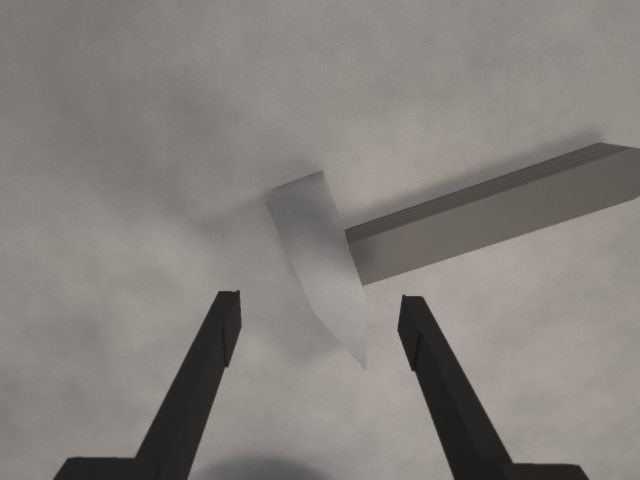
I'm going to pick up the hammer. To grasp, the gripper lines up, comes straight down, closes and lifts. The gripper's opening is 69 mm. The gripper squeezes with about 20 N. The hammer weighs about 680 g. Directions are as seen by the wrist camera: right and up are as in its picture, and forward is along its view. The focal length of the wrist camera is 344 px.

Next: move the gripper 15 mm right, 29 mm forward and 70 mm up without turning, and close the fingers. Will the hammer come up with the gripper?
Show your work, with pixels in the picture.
Open fingertips: [282, 162] and [415, 167]
Their height above the table: 9 mm
Way in: clear.
The fingers overlap it by 21 mm from their tips.
They meet a corner or a slope.
That's too steep for friction to hold.
Answer: No
